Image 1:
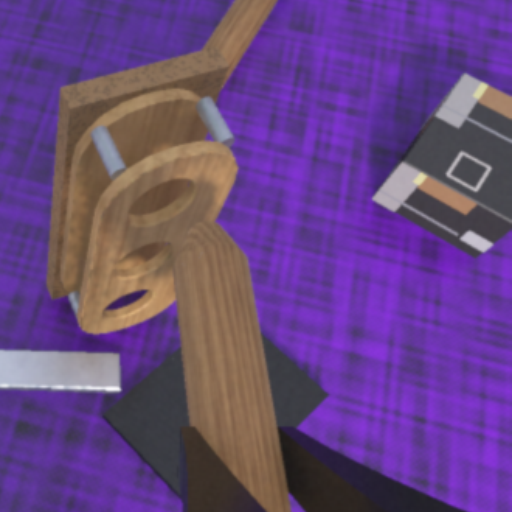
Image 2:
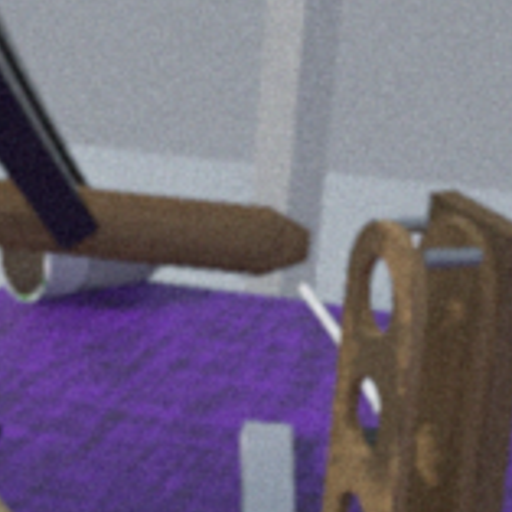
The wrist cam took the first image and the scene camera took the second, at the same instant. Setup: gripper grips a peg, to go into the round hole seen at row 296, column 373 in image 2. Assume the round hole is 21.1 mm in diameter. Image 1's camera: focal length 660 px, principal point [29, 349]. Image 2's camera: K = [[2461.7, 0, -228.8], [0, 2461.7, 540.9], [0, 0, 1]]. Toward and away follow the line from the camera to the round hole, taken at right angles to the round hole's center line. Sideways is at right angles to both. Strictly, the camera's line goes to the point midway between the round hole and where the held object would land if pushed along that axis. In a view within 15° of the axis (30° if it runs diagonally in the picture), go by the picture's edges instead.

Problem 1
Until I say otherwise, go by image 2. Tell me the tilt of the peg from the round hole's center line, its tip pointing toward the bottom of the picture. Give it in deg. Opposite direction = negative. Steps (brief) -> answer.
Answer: Tip at [308, 246]
50 mm back along its center line: [119, 226]
If it were straight, that would be at [127, 254]
The difference has a component of 29.2 px toward the top of the picture
At about 3.82 px/mm, that's 29.2 / 3.82 = 7.6 mm
Its tail end leans asin(7.6 / 50) = 9° that way, so its tip points toward the bottom of the picture
Answer: 9
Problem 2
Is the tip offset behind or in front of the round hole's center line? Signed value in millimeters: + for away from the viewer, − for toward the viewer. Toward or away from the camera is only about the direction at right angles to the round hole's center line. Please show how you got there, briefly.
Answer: Image 2: tip at [308, 246], round hole at [373, 296]
Image 1: tip at [204, 230], round hole at [162, 203]
Let g be the gap along the axis, d the offset away from image 2's camera, and s the offset downward in image 2
s ≈ -13.9 mm
In image 2 it looks 16.3 mm out along the axis: 0.91 g + 0.4 d = 16.3
In image 1 it looks 6.6 mm across the axis (right is positive): -0.99 d - 0.15 s = 6.6
Solving: g = 19.9 mm, d = -4.6 mm
Answer: -4.6
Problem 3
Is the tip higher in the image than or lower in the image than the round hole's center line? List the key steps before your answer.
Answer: Tip at [308, 246], round hole at [373, 296]
Gap along the axis ≈ 20.0 mm
Pushed straight in, it lands at [379, 243]
Its miss has a component of 52.3 px toward the top of the picture
Scale that way ≈ 3.77 px/mm
Offset = 52.3 / 3.77 = 13.9 mm
Answer: higher
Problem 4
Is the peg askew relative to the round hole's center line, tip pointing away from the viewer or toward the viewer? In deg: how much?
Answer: toward, 17°
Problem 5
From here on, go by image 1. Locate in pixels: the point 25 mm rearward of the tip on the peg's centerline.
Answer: [216, 313]
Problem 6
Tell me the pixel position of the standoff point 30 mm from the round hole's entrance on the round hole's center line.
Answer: [205, 289]
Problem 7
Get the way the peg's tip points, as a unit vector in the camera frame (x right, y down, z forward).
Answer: [0.00, -0.90, 0.44]
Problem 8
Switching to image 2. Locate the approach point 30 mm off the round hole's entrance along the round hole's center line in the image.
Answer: [267, 300]
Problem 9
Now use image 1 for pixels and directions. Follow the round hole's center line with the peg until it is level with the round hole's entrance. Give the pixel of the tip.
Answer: [174, 172]
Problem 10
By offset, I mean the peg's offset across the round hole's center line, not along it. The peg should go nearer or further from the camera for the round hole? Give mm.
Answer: Further, 12.9 mm.
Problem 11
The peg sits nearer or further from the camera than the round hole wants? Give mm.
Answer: Nearer, 12.9 mm.
